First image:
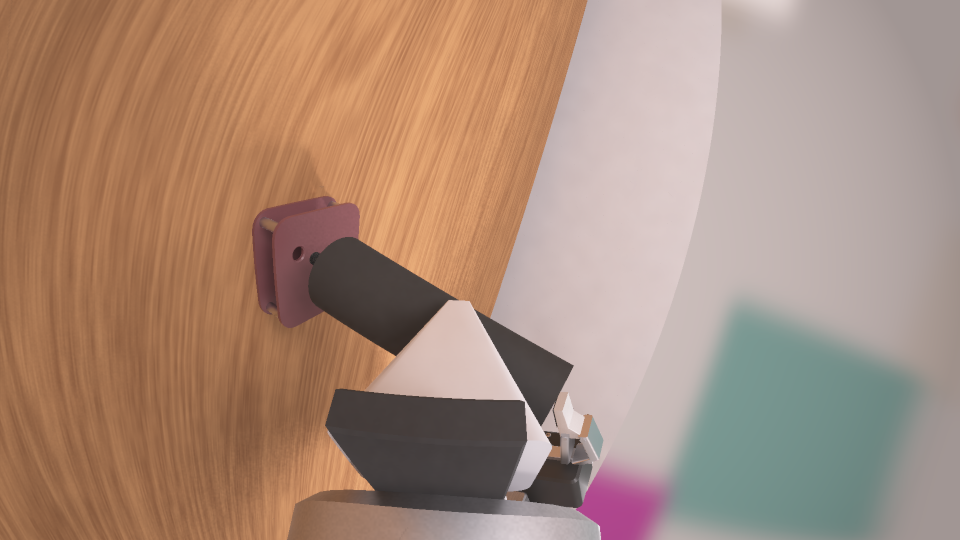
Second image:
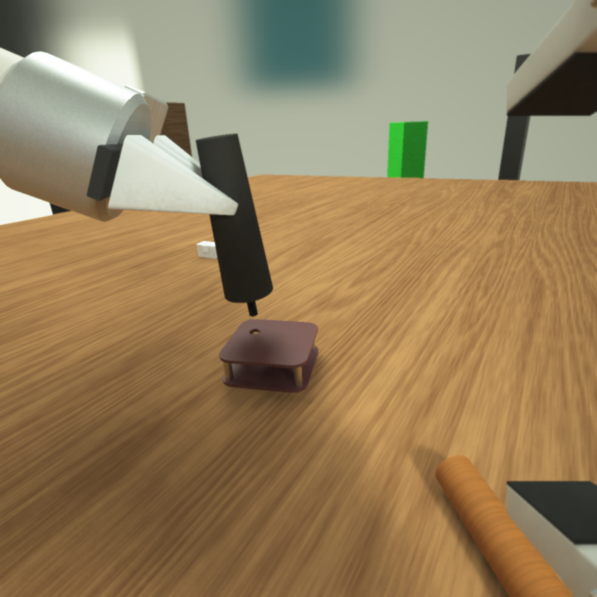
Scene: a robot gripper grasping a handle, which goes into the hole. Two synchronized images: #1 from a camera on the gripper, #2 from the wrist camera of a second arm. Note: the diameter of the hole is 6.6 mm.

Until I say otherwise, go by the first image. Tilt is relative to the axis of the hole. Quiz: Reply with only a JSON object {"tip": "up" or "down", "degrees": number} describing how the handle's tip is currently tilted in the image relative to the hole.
{"tip": "up", "degrees": 6}

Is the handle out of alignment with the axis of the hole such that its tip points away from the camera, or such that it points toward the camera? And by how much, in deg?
Away, 1 degree

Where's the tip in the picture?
x=314, y=257

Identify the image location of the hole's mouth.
x=298, y=254

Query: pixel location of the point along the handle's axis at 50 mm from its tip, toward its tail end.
x=400, y=311

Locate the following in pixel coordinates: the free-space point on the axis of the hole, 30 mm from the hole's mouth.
x=344, y=275

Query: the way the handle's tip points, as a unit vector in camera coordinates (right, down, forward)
[-0.85, -0.40, 0.35]

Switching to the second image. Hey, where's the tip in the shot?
x=253, y=314

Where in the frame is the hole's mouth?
x=254, y=331

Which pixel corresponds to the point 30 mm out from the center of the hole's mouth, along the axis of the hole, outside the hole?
x=250, y=290

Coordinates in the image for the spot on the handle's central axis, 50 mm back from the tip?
x=238, y=243

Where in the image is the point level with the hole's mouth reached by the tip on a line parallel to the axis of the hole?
x=255, y=330

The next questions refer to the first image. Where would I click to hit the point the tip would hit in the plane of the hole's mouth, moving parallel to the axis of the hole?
x=298, y=250

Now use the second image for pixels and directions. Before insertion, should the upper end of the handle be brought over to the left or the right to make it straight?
right
